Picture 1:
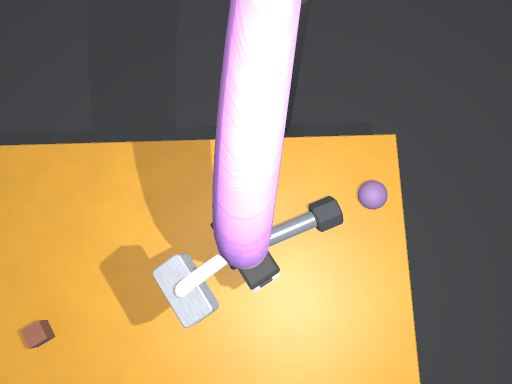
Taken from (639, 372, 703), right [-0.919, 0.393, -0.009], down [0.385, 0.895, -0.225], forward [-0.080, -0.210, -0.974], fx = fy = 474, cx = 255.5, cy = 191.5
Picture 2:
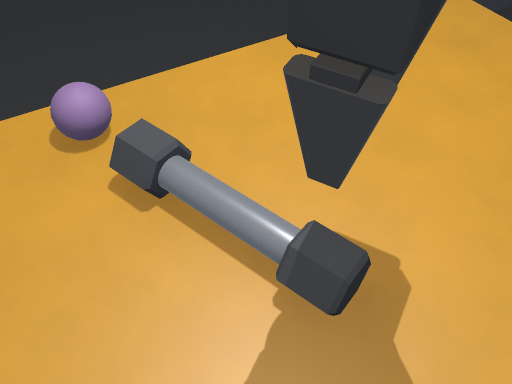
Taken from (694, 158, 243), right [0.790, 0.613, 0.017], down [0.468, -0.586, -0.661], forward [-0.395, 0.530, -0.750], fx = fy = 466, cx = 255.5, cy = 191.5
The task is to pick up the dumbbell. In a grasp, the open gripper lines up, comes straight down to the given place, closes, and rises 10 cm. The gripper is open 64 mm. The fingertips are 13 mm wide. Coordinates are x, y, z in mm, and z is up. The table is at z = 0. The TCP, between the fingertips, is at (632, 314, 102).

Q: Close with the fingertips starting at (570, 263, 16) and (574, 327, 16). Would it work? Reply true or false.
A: true
